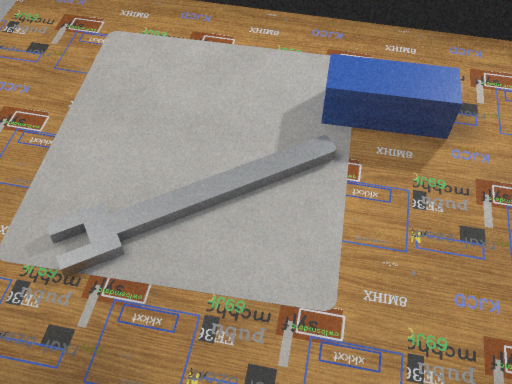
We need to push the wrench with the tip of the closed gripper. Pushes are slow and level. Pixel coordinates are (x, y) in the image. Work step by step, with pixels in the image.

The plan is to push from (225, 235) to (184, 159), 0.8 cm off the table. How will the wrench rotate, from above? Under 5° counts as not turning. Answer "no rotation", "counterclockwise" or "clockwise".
Center of mass: (190, 199)
Looking along the push, its line passes 1.3 cm right of the center of mass.
Pushing on the right turns it counterclockwise.
Answer: counterclockwise
